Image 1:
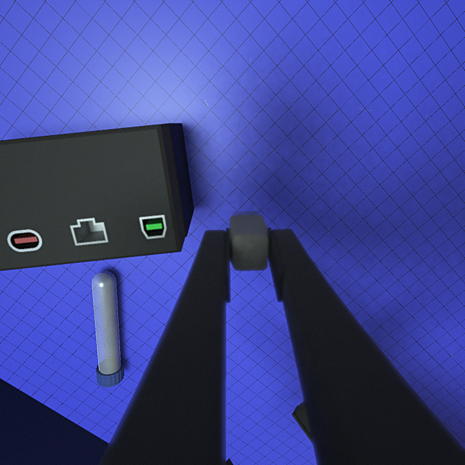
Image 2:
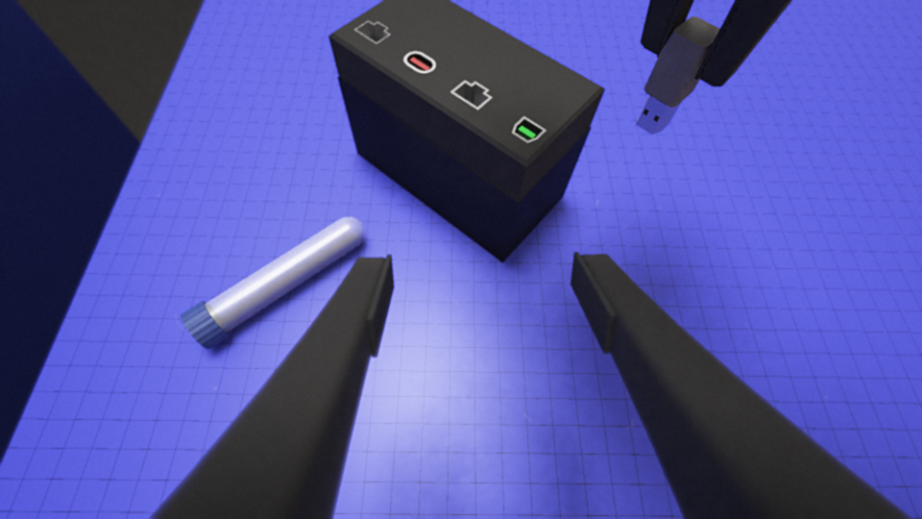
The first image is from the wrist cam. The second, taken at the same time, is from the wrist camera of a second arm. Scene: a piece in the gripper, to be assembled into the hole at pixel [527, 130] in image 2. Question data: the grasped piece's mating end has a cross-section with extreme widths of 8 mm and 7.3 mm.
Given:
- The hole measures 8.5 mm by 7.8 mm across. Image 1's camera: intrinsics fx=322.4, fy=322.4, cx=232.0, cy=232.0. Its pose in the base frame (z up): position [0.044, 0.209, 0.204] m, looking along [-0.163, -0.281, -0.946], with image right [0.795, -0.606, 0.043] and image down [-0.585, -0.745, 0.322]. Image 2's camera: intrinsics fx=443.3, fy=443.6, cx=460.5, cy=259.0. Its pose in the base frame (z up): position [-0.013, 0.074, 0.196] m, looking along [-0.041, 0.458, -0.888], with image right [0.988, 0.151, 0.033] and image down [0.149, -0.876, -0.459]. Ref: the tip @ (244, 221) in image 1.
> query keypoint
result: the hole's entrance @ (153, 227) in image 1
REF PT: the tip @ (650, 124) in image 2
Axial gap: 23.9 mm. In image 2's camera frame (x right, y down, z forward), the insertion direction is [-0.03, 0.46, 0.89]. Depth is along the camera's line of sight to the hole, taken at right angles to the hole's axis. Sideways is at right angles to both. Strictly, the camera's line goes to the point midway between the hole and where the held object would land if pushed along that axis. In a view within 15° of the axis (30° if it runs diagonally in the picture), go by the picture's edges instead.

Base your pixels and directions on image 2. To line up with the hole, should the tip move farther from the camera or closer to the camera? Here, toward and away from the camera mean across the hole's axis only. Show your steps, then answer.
Image 2: tip at (650, 124), hole at (527, 130)
Image 1: tip at (244, 221), hole at (153, 227)
Let g be the gap along the axis, d the offset away from image 2's camera, and s the offset to the right in image 2
s ≈ 36.4 mm
In image 2 it looks 8.8 mm out along the axis: 0.7 g + 0.7 d - 0.11 s = 8.8
In image 1 it looks -17.1 mm out along the axis: 0.36 g - 0.51 d - 0.78 s = -17.1
Solving: g = 23.7 mm, d = -5.4 mm
So: Farther
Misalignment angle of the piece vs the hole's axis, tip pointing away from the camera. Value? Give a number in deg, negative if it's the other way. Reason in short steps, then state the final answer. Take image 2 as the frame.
If it were straight, the piece would be seen about 49° from end-on
It's seen about 51° from end-on
Its rear end leans 51 - 49 = 2° farther from the camera, so its tip points closer to the camera
So: -2
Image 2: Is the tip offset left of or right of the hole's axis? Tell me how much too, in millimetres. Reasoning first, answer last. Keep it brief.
Tip at (650, 124), hole at (527, 130)
Gap along the axis ≈ 23.9 mm
Pushed straight in, it lands at (621, 174)
Its miss has a component of 104.0 px right
Scale that way ≈ 2.85 px/mm
Offset = 104.0 / 2.85 = 36.5 mm
So: 36.5 mm right
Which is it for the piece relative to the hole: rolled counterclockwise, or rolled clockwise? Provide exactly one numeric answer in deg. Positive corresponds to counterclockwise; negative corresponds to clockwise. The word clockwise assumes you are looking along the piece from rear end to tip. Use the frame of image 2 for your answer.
-5
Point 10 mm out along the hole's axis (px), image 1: (148, 235)
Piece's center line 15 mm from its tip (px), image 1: (247, 235)
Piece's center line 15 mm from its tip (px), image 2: (672, 81)
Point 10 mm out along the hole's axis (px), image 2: (532, 109)
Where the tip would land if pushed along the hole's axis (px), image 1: (240, 204)
